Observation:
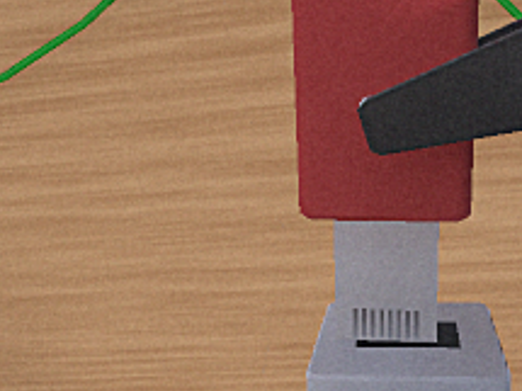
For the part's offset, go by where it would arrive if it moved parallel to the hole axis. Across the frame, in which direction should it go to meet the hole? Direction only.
right
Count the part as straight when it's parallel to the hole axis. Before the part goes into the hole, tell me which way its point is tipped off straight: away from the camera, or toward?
Toward
